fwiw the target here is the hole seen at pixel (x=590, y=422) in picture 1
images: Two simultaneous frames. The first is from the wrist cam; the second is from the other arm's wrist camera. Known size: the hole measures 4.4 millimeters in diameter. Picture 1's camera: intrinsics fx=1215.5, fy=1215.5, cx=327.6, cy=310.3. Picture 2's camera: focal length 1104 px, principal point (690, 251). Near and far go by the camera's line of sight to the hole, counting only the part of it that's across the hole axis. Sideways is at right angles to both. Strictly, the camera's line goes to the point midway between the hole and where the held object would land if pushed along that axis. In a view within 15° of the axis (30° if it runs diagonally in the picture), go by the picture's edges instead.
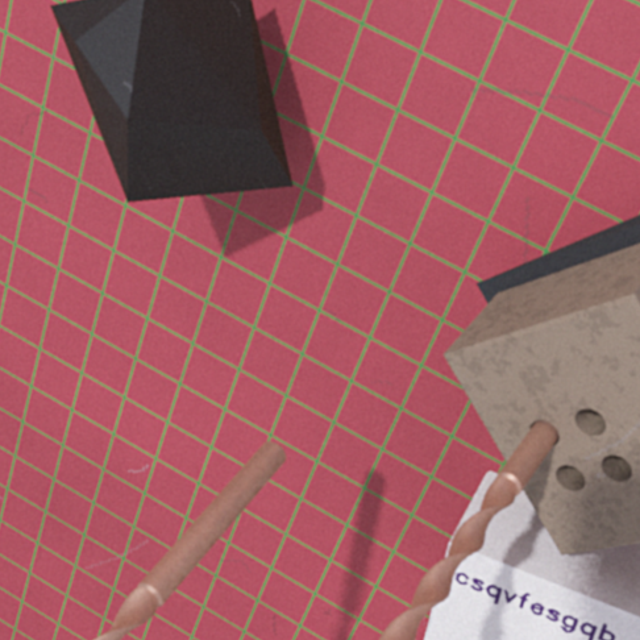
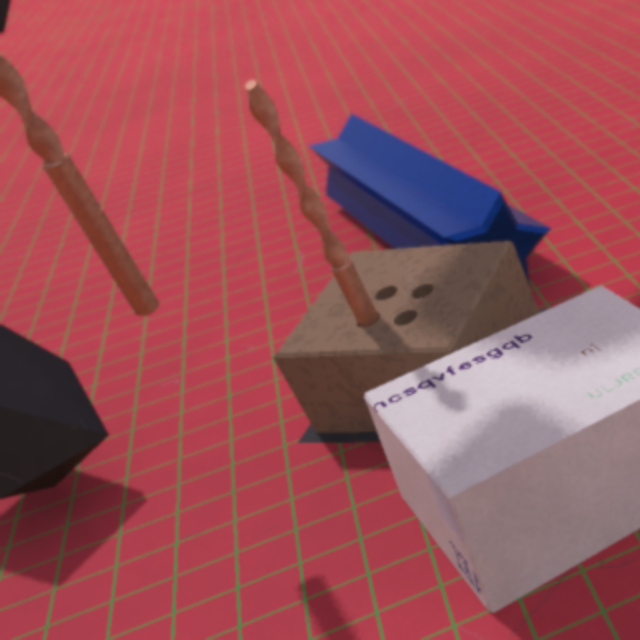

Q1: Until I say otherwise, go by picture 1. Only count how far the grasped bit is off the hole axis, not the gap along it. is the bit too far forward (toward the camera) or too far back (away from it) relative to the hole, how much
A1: too far back, 19.8 mm

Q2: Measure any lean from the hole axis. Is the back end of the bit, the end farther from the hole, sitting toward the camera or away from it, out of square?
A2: Away from it

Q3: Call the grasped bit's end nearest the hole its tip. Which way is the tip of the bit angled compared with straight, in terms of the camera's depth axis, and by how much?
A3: Toward the camera, 4°

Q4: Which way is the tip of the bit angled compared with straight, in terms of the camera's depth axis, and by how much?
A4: Toward the camera, 4°

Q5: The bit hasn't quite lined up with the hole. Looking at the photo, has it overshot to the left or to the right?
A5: It has overshot to the left.

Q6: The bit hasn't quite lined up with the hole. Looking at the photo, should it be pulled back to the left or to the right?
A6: It should be pulled back to the right.
